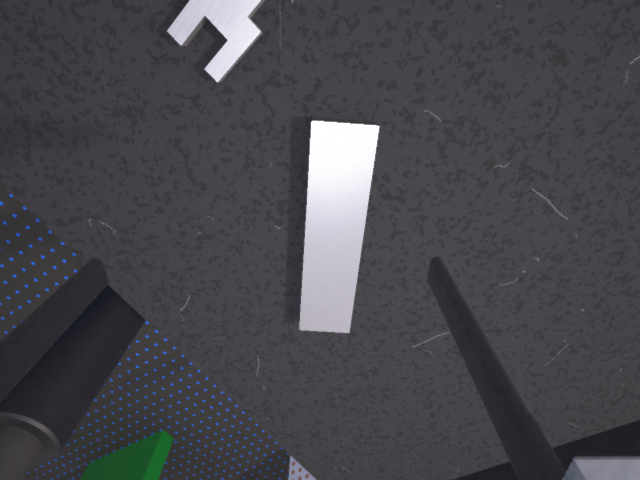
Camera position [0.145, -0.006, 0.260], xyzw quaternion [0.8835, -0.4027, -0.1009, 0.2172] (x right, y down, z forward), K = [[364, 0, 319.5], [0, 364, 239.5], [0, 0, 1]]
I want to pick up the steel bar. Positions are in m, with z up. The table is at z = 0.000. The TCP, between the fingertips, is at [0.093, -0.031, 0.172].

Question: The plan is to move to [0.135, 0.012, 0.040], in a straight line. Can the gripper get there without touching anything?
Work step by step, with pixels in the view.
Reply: Path of the gripper's tip: [267, 269] to [282, 39]
Height above the table: 0.172 m to 0.040 m
Nothing is in the way.
Answer: Yes.
